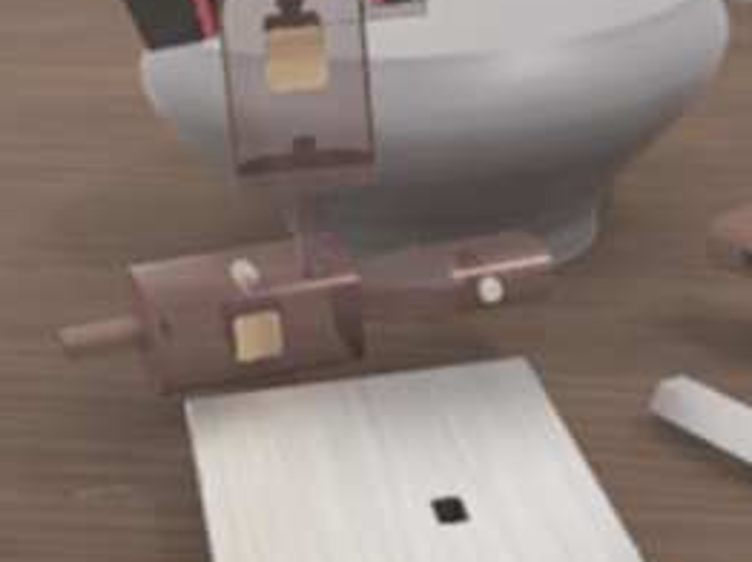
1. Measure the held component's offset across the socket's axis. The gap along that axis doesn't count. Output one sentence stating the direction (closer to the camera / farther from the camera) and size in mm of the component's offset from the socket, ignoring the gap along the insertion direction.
The component is 10.2 mm farther from the camera.
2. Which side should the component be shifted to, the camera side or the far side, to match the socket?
The camera side, 10.2 mm.
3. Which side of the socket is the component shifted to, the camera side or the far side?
The far side, 10.2 mm.
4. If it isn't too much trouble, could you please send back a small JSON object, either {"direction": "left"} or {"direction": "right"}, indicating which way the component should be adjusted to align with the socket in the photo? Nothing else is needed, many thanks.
{"direction": "right"}
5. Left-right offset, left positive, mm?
12.4 mm
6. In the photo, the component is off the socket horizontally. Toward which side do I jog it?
The right side
